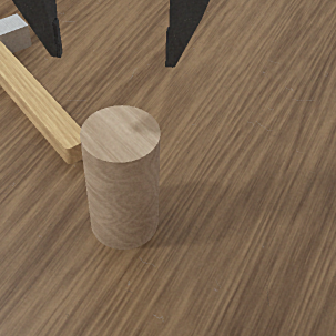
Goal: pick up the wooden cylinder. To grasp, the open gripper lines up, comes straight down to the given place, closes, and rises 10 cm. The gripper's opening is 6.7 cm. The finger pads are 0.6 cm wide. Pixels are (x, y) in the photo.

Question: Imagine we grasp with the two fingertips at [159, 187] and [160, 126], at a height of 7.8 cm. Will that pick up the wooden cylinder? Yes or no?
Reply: No
